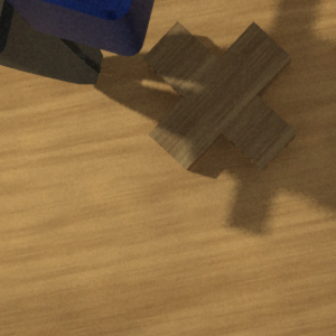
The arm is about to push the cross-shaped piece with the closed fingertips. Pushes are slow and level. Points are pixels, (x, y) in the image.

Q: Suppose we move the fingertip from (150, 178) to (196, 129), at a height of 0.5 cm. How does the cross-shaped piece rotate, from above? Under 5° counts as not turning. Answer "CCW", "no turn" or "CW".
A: no turn
